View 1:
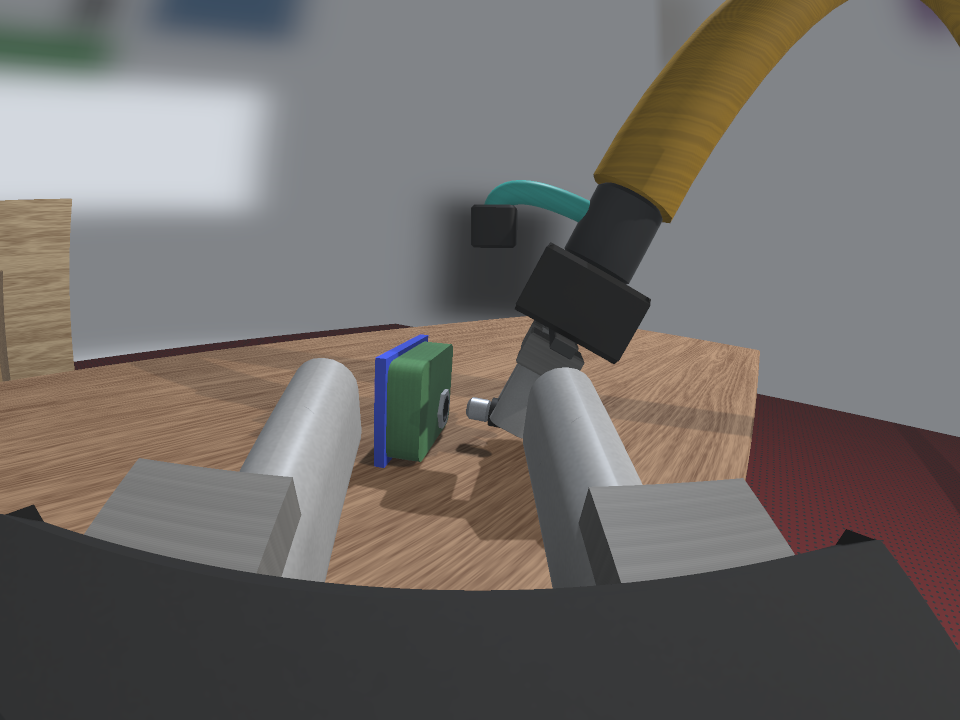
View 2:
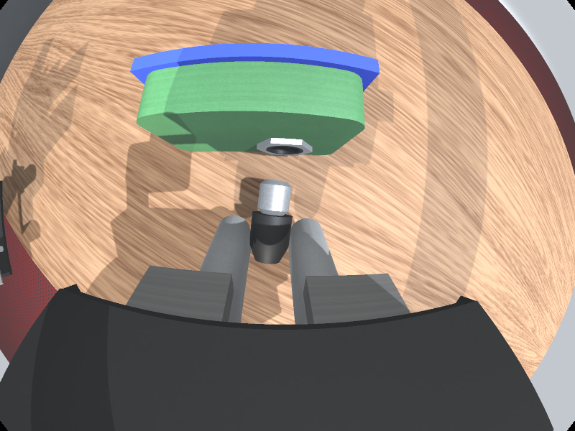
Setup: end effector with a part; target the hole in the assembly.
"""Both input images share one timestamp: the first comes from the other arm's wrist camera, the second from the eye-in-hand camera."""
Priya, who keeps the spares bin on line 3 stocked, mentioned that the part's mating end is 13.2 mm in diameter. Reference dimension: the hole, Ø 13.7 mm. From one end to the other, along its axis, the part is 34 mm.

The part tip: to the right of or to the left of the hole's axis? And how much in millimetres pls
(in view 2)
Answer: 2.8 mm left

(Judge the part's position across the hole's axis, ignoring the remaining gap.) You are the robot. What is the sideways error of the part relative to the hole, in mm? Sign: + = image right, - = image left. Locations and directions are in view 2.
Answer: -2.8 mm

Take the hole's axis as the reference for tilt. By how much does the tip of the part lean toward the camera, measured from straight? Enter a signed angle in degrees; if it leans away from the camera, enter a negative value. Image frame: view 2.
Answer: 3°

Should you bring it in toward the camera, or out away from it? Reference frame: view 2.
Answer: Out away from it

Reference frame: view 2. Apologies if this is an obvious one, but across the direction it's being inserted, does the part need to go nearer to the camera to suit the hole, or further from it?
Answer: further

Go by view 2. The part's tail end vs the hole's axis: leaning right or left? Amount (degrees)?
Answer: 5° left
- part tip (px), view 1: (468, 407)
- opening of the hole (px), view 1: (445, 408)
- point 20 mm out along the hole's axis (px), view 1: (478, 412)
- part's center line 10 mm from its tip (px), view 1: (484, 410)
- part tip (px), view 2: (276, 180)
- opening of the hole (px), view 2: (284, 150)
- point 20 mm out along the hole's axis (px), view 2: (282, 195)
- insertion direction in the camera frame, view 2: [0.04, -1.00, -0.06]
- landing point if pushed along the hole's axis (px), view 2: (278, 148)
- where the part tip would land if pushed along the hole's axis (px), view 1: (445, 404)
